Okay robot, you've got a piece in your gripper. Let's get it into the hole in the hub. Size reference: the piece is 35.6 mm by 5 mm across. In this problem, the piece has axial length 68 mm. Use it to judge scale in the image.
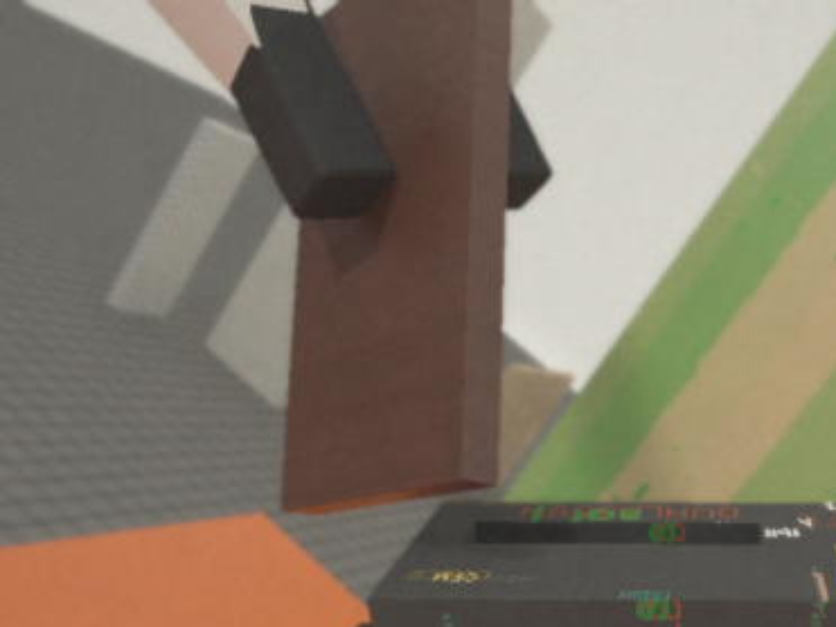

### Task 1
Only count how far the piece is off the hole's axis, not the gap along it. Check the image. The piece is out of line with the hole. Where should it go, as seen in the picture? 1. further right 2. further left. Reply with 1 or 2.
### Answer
1

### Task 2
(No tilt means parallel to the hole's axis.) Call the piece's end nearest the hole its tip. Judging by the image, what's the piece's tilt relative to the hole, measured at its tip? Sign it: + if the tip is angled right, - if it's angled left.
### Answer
-7°

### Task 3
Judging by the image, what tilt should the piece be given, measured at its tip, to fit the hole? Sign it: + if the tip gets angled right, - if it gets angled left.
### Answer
7°

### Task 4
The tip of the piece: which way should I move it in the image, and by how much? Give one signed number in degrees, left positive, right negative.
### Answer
-7°

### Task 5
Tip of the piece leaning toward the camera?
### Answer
Yes

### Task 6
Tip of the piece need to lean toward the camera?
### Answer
No
